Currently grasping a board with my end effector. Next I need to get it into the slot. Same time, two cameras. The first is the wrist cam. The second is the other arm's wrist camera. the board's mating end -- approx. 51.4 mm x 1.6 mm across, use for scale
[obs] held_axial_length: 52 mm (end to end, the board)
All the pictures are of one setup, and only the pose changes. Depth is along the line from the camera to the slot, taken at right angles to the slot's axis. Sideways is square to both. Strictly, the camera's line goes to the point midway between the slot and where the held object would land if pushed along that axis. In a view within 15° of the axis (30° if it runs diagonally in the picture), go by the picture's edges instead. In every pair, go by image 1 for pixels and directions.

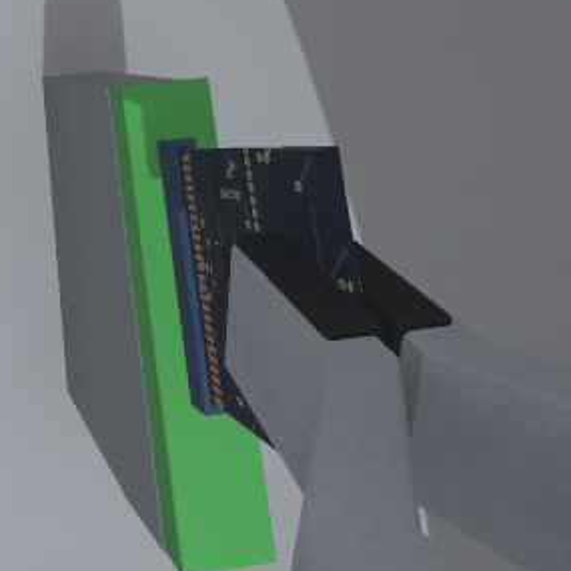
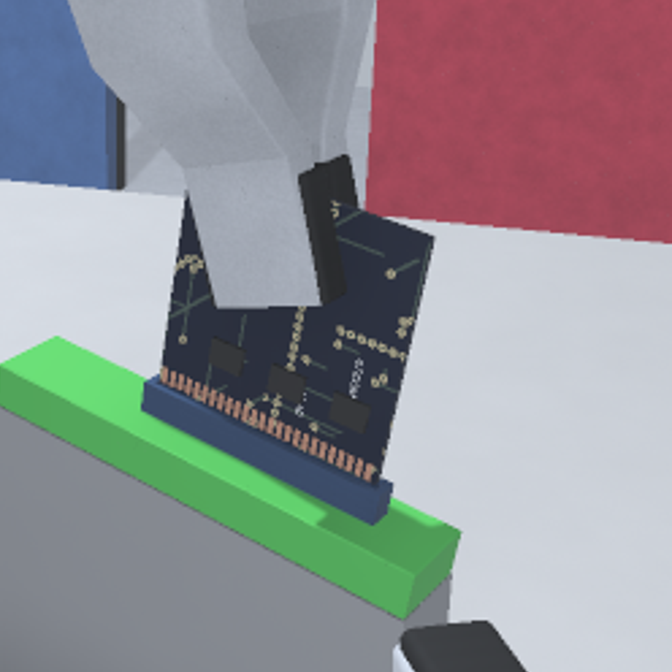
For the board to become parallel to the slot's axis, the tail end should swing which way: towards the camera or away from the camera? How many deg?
0°

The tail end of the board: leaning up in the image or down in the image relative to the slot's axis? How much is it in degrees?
0°

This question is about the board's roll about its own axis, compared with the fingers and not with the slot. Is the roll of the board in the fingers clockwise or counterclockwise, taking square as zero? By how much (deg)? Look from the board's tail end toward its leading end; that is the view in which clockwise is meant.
0°

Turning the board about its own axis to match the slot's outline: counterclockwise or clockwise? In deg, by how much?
0°

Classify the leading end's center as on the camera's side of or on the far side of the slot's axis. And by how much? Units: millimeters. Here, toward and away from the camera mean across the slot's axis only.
0.0 mm
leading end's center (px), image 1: (200, 273)
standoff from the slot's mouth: 0.2 mm

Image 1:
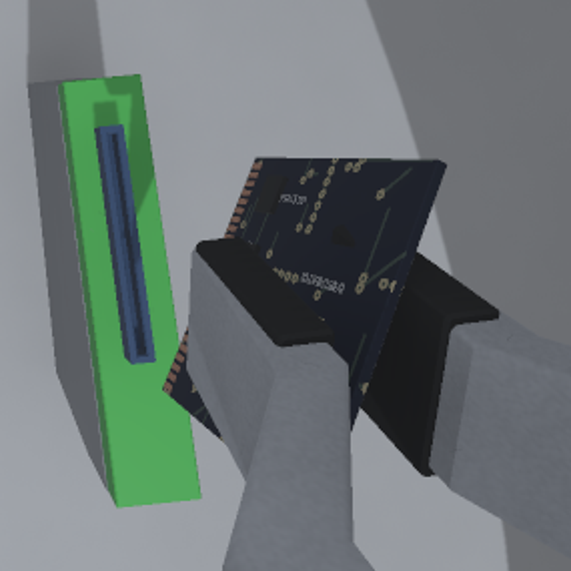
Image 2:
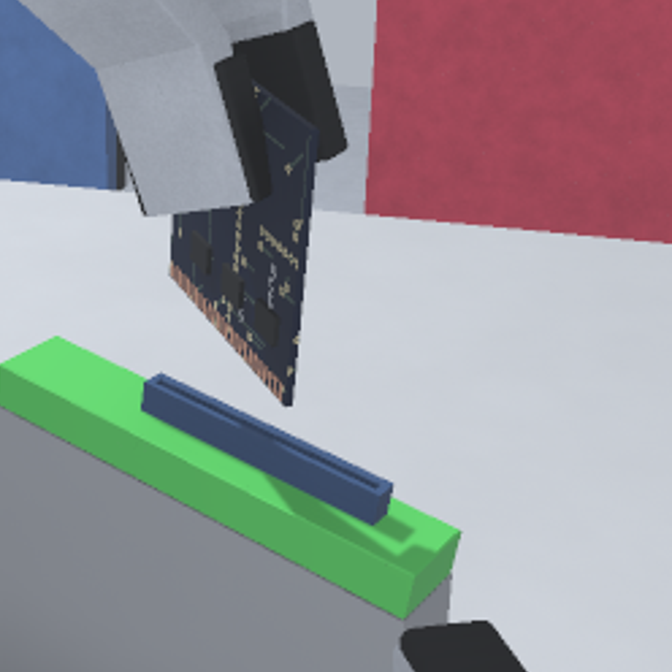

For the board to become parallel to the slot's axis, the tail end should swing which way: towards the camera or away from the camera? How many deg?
towards, 5°

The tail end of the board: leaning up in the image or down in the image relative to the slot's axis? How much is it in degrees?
0°

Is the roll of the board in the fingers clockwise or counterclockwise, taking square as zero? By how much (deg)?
clockwise, 31°

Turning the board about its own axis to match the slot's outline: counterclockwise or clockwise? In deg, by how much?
counterclockwise, 31°

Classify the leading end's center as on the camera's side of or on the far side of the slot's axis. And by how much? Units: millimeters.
far side, 12.7 mm
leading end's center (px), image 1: (212, 272)
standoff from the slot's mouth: 23.4 mm

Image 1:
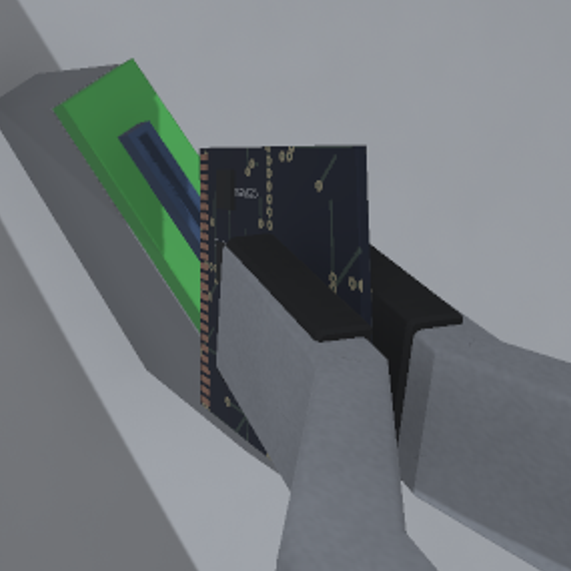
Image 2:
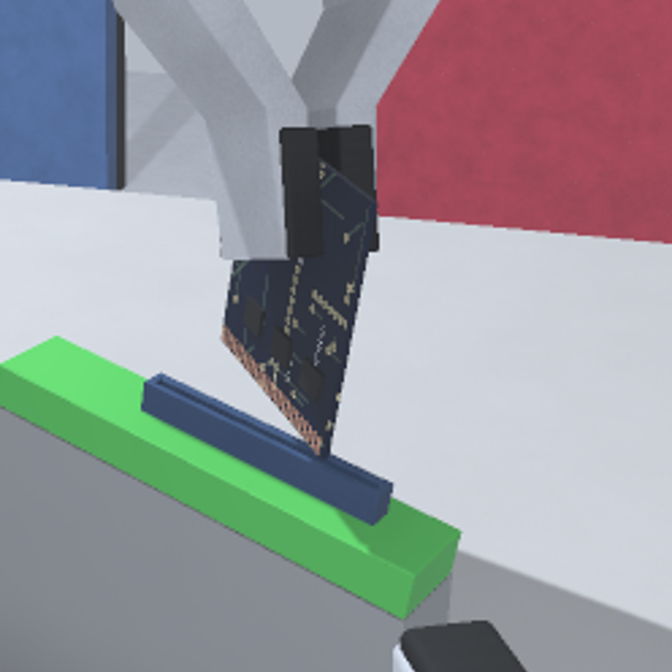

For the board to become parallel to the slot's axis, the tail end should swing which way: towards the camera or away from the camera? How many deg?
away, 1°

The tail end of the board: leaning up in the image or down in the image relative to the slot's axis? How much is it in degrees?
down, 3°

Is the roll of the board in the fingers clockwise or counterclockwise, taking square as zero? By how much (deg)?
clockwise, 8°

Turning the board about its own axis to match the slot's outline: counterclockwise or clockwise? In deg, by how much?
counterclockwise, 35°

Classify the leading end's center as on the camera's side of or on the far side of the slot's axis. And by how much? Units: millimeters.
camera's side, 2.7 mm
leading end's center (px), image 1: (203, 273)
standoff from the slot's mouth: 3.7 mm
